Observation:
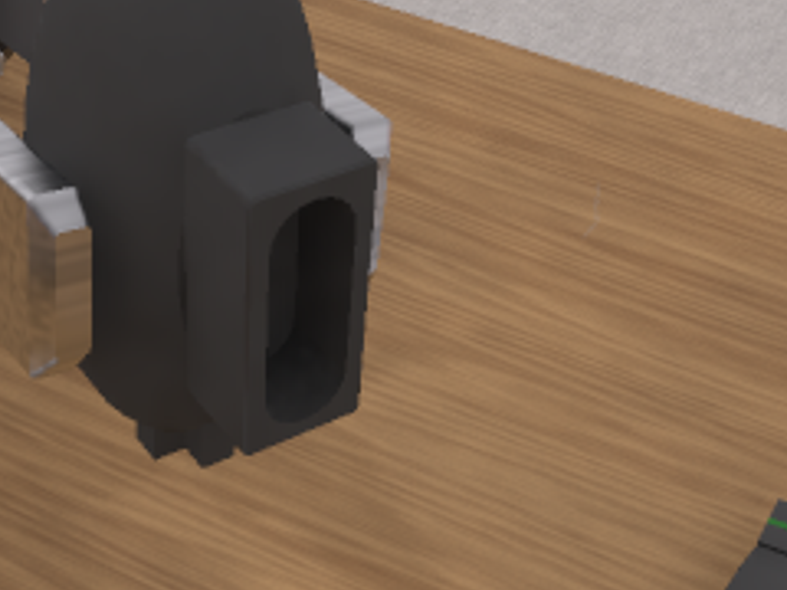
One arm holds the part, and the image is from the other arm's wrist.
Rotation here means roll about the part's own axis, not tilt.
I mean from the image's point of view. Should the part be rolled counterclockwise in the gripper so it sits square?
no
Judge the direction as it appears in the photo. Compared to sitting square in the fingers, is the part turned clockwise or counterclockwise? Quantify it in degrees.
6° counterclockwise
